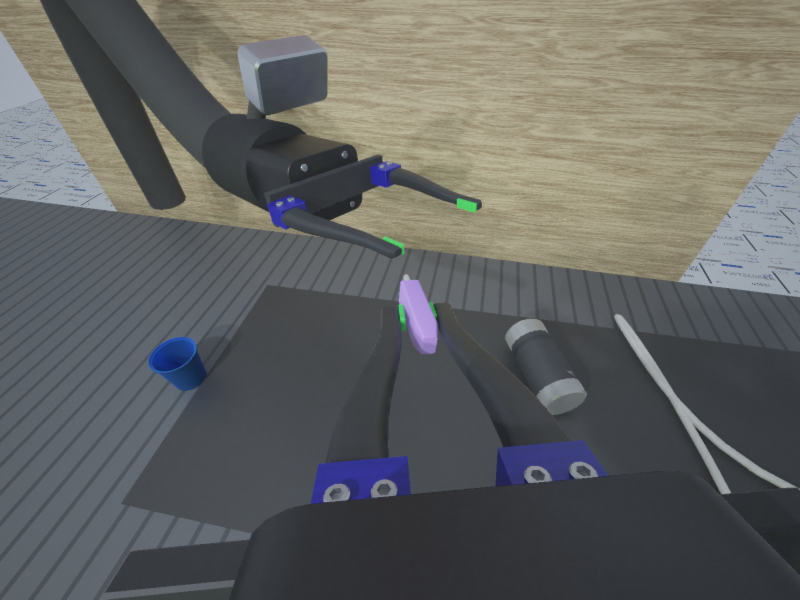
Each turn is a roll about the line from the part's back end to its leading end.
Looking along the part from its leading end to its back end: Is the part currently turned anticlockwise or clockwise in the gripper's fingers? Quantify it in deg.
Anticlockwise, 6.4°
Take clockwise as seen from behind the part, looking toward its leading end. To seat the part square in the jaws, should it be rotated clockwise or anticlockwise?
Anticlockwise
